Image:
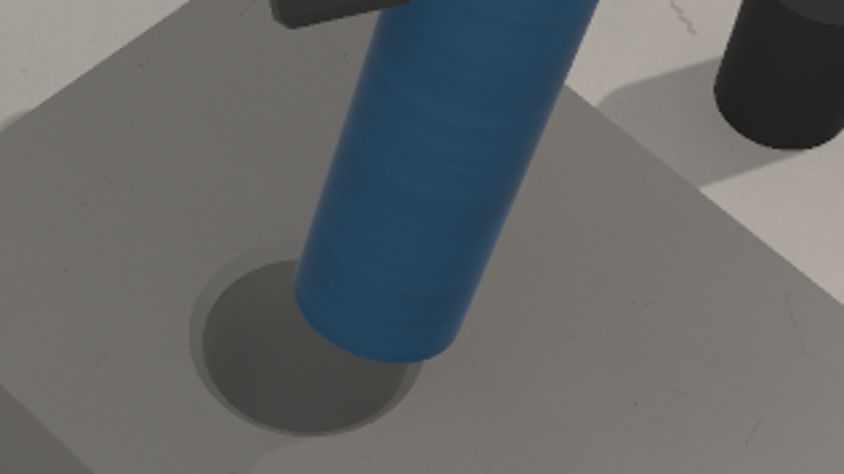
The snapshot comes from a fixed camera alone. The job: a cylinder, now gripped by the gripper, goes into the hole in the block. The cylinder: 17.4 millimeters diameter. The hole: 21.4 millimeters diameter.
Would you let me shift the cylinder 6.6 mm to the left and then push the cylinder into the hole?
No. Swing the cylinder's tail end 9° to the left and 12° nearer to the camera, pivoting on its bottom. Then make that move, and push it straight in.
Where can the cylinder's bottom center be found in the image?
(377, 299)
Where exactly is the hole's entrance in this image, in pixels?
(307, 336)
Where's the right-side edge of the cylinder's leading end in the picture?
(461, 320)
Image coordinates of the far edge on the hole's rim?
(318, 251)
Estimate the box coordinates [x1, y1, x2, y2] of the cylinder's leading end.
[293, 238, 461, 363]
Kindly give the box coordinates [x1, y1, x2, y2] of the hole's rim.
[202, 251, 410, 424]
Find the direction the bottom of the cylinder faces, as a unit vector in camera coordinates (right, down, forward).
[-0.20, 0.56, 0.80]
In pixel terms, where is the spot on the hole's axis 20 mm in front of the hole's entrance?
(320, 210)
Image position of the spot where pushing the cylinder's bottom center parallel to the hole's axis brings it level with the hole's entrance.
(372, 336)
